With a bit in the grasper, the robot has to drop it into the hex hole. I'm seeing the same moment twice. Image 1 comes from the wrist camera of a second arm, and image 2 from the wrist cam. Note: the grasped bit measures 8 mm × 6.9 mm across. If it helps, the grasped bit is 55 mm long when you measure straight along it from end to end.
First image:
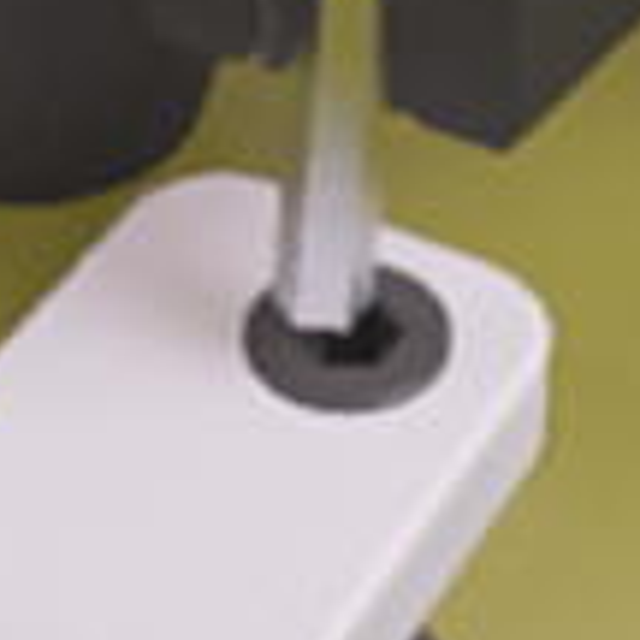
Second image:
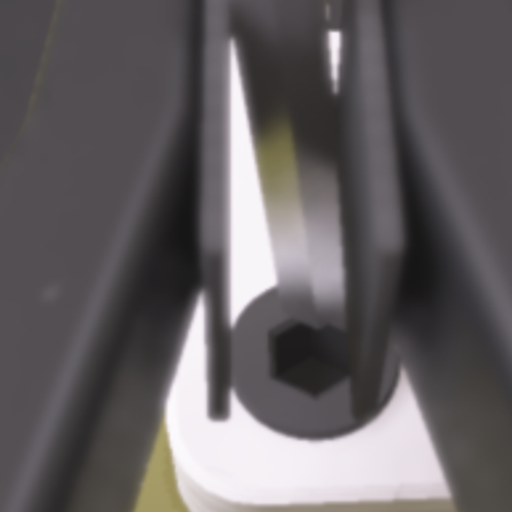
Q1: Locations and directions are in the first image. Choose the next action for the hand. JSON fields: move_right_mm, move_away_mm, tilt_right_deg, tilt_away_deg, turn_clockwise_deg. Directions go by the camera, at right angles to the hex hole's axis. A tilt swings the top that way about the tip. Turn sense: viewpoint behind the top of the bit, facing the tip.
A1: {"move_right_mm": 2.1, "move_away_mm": 2.5, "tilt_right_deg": -5, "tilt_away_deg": 0, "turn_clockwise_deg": -1}
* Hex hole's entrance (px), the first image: (347, 327)
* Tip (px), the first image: (321, 300)
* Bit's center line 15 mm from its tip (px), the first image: (334, 159)
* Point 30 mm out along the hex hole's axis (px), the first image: (343, 42)
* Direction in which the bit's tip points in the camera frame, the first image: [-0.07, 0.77, 0.64]
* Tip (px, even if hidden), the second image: (317, 294)
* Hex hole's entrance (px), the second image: (313, 352)
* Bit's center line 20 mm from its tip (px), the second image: (302, 186)
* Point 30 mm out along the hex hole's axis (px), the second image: (315, 180)
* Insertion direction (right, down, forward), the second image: [0.04, 0.65, 0.76]
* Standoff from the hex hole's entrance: 5.6 mm
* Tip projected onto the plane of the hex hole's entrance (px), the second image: (316, 322)
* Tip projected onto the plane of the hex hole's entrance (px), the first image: (322, 349)
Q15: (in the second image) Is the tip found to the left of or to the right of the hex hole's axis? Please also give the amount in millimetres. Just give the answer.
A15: 0.3 mm right
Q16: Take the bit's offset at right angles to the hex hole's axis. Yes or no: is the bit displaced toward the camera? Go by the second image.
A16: No
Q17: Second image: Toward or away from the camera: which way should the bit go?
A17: Toward the camera
